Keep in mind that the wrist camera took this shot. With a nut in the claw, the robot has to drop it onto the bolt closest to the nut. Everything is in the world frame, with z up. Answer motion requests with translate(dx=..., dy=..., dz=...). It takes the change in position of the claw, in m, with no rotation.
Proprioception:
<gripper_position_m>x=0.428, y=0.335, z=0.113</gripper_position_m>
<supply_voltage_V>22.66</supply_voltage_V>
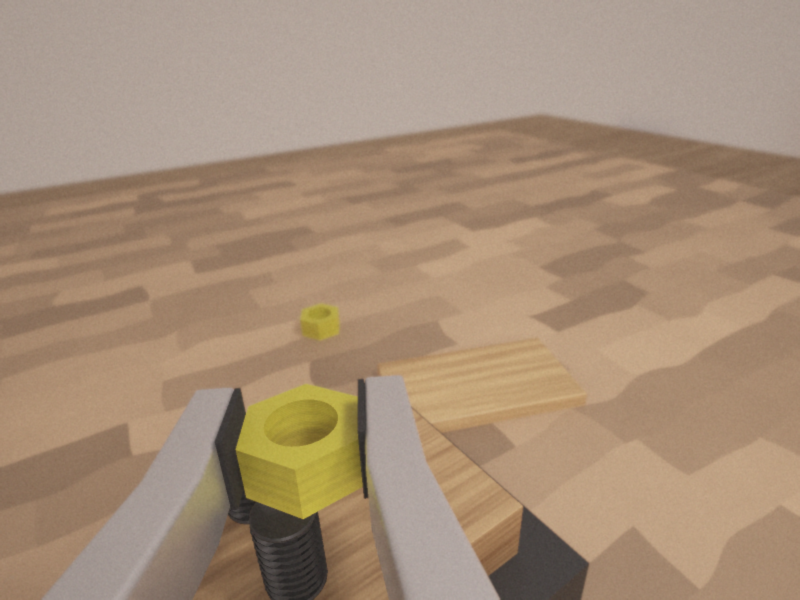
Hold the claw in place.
translate(dx=0.000, dy=0.000, dz=0.000)
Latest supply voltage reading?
22.66 V
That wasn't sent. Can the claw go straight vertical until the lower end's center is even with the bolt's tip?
translate(dx=0.000, dy=0.000, dz=-0.008)
